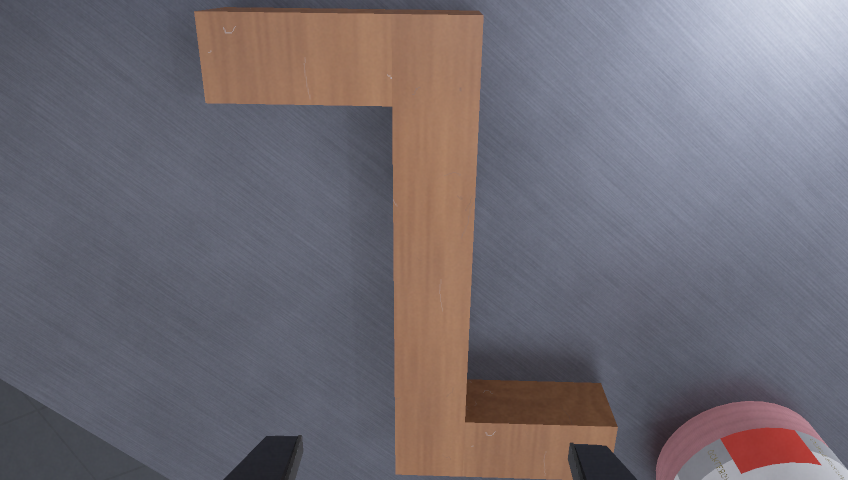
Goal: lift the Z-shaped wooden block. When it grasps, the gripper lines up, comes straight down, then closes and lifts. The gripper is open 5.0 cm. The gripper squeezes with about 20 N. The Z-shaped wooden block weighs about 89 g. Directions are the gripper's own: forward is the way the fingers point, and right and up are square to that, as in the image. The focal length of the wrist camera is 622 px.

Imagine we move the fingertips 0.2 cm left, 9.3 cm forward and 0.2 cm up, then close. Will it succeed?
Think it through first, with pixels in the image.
Open fingertips: [355, 241] and [509, 244]
Their height above the table: 0.8 cm
Way in: clear.
The fingers overlap it by 1.7 cm from their tips.
Width at the pads: 2.2 cm
Once gripped, the pads press on it head-on.
Weight: about 89 g
Center of mass: [433, 264], 0.6 cm horizontally from the middle of where it's gripped
The pads can hold that.
Answer: Yes

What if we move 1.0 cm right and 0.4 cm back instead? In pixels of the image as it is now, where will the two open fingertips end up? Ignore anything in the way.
[354, 459] and [629, 467]

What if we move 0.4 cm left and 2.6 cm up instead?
[271, 322] and [561, 329]

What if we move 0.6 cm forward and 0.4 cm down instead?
[310, 438] and [561, 445]

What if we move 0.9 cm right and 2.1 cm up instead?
[343, 347] and [630, 354]

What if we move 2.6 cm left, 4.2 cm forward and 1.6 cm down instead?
[241, 377] and [431, 382]

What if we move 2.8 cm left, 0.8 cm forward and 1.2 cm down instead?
[183, 457] and [422, 464]

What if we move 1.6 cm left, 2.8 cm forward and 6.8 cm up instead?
[225, 52] and [491, 56]
